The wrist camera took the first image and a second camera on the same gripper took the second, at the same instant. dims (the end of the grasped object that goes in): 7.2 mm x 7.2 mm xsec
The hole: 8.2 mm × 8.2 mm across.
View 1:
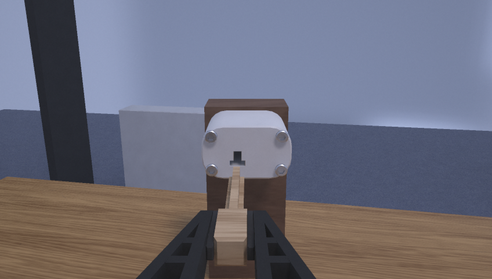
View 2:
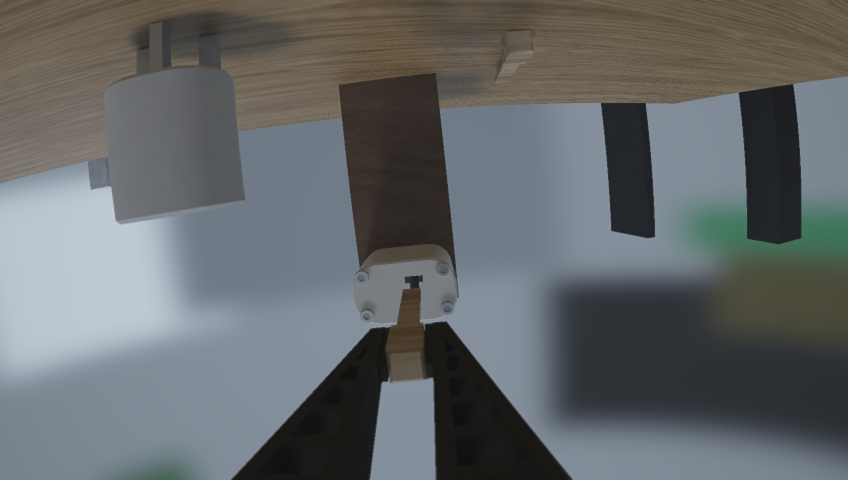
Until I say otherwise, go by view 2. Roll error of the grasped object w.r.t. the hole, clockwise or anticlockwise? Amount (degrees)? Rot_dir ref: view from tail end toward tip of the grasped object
0 deg
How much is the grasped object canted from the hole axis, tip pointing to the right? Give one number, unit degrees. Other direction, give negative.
0
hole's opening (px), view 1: (237, 158)
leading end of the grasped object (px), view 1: (236, 173)
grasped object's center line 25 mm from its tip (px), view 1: (235, 194)
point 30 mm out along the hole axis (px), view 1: (235, 179)
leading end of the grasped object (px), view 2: (412, 296)
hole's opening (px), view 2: (414, 284)
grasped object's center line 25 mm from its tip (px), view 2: (410, 315)
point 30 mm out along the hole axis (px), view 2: (412, 303)
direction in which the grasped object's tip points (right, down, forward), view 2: [0.00, -0.15, 0.99]
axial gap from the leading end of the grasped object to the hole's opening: 21.4 mm
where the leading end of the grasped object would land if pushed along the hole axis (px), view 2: (414, 284)
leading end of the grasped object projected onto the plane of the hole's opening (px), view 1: (237, 159)
